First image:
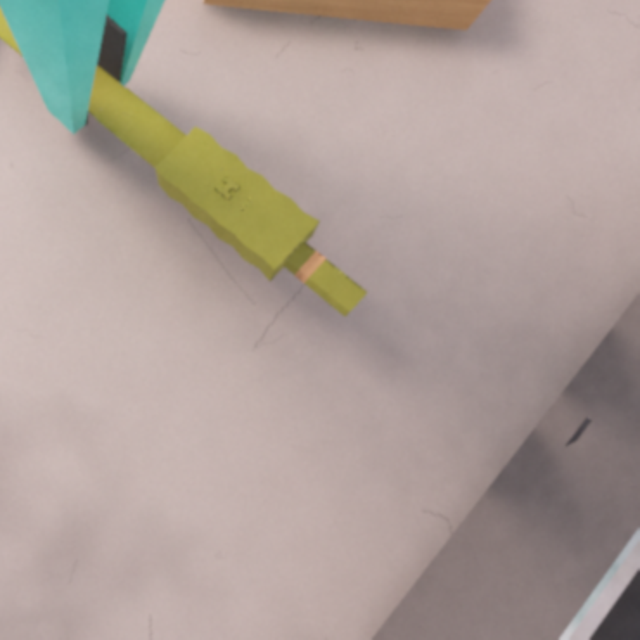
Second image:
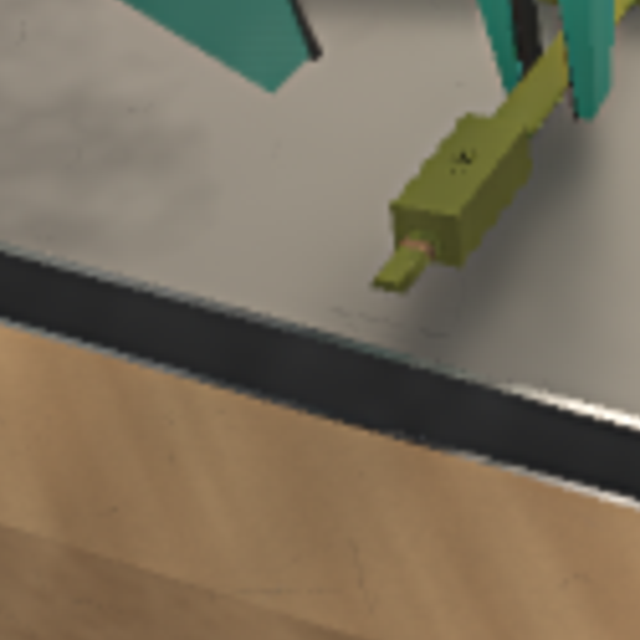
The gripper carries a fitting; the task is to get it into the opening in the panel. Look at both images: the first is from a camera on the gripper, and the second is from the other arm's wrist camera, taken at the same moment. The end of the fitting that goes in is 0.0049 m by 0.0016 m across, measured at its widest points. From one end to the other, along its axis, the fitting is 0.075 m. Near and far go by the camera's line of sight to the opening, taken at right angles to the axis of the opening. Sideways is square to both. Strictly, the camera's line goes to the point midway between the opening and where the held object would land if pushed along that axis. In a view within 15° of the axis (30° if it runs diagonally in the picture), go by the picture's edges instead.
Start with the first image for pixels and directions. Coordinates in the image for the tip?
[357, 303]
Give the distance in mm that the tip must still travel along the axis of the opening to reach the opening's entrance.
31.3 mm
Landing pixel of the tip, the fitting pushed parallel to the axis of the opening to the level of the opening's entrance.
[553, 464]
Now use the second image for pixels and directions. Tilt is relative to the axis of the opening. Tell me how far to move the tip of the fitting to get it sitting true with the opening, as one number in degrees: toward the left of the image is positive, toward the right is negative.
-3°
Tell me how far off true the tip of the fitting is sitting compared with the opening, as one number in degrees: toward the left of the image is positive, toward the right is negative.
3°
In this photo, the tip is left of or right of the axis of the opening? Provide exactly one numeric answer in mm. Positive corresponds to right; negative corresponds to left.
-4.9
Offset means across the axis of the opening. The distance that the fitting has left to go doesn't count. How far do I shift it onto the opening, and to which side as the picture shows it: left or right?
4.9 mm to the right
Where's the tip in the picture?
[386, 286]
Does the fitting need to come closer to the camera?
Yes.
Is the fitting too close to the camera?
No.
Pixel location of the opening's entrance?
[315, 468]
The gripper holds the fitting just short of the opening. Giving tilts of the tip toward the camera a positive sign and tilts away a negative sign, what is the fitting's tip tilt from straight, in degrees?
+3°
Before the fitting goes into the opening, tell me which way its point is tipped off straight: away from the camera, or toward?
Toward
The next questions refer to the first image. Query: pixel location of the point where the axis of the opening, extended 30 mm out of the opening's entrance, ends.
[390, 280]
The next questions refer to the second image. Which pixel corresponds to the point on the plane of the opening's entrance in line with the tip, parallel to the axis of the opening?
[271, 458]
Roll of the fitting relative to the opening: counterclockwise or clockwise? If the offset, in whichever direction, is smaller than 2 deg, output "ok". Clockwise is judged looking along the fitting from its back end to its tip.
clockwise
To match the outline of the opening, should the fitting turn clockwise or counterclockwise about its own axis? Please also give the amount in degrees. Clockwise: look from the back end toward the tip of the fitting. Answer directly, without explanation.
counterclockwise, 5 deg
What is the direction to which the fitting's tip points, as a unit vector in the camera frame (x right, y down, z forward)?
[-0.39, 0.52, -0.76]
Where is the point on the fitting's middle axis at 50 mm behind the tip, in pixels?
[546, 82]
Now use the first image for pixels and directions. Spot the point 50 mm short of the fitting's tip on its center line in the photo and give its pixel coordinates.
[103, 97]
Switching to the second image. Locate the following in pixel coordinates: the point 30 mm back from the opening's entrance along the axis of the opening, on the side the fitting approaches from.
[424, 301]
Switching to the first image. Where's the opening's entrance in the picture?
[579, 431]
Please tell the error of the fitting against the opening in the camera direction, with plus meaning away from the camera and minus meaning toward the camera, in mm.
-1.7 mm
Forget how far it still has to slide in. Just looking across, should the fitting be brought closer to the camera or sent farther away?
farther away
